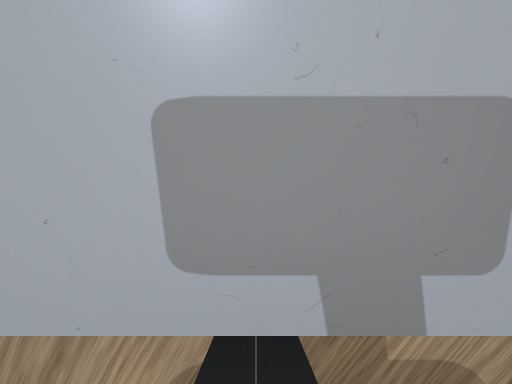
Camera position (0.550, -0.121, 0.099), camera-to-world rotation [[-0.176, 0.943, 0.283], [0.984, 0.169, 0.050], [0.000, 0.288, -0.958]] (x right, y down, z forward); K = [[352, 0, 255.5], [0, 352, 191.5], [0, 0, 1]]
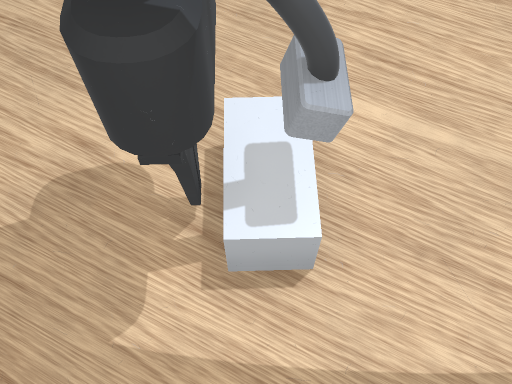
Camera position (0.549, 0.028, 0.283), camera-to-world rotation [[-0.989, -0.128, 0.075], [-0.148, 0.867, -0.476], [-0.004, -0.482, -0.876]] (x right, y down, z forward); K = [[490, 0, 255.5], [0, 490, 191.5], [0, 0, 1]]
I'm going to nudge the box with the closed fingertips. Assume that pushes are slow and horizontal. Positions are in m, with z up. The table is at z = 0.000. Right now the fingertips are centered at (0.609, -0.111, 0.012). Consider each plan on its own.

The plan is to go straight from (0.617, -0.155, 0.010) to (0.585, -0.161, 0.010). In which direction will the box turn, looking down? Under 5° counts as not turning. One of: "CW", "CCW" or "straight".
CW

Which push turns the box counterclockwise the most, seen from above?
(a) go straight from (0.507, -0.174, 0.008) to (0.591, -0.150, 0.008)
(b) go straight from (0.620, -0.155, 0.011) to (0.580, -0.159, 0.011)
(a)

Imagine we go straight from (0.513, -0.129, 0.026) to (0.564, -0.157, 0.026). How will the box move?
It slides, and turns counterclockwise by about 25° (seen from above).

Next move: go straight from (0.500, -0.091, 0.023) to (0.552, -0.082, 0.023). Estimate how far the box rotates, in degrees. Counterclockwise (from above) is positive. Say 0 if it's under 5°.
-19

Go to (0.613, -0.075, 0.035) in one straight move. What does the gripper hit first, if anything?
Nothing

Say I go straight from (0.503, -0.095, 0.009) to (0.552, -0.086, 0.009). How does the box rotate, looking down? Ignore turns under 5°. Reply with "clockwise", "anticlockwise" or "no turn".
clockwise

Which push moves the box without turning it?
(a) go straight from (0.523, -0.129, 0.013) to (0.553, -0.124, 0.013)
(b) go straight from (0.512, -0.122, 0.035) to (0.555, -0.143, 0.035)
(a)
